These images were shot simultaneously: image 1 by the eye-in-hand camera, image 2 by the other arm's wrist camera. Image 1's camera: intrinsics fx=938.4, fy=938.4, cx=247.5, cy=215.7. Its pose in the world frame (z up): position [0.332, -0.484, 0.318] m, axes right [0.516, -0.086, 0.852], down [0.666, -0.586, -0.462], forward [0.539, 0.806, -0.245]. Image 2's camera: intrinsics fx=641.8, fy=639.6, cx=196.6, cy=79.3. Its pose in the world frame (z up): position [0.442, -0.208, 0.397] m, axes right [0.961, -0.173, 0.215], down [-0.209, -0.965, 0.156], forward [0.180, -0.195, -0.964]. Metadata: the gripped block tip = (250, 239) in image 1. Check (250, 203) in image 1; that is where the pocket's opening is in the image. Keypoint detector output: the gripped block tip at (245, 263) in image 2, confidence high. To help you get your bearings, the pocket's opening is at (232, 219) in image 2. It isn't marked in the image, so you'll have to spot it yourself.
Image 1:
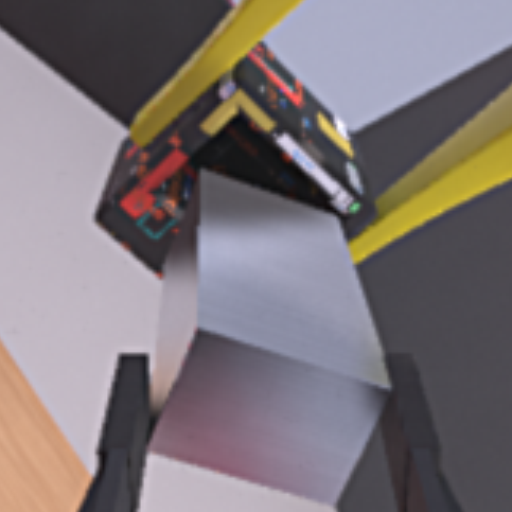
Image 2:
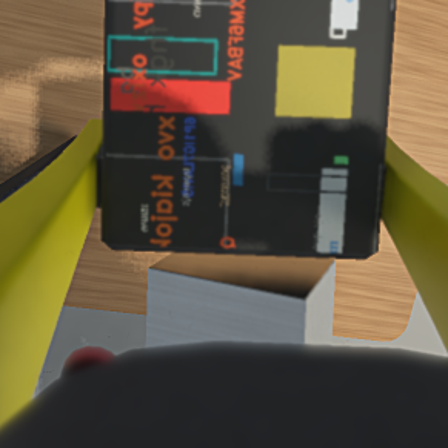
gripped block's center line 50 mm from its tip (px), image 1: (259, 330)
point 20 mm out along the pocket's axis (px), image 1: (250, 233)
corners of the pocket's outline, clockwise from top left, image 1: (155, 190), (237, 113), (343, 215), (262, 285)
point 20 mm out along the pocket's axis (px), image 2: (228, 299)
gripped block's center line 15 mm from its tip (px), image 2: (242, 322)
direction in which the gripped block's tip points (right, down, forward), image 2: [0.03, -1.00, -0.07]
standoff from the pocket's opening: 12.3 mm
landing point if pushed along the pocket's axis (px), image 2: (247, 215)
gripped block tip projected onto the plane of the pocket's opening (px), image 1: (250, 220)
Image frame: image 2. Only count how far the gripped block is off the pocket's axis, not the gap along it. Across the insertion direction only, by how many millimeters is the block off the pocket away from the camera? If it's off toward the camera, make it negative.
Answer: +3.9 mm
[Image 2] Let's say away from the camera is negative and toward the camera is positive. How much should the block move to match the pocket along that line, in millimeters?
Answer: +3.9 mm
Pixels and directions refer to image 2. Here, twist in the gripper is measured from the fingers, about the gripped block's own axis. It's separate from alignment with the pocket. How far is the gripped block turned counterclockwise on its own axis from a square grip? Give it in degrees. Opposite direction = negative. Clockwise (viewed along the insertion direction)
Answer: -21
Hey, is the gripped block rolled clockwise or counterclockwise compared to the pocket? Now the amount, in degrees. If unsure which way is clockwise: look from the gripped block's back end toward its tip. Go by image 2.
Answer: counterclockwise, 24 degrees
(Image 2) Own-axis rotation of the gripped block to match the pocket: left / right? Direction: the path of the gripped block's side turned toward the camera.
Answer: right
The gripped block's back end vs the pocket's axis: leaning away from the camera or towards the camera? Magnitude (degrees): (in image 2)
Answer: towards, 3 degrees
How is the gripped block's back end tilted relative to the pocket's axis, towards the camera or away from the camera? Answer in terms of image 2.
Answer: towards
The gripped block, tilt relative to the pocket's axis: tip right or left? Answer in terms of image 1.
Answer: left
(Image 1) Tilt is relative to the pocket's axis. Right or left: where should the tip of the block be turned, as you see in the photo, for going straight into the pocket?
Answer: right
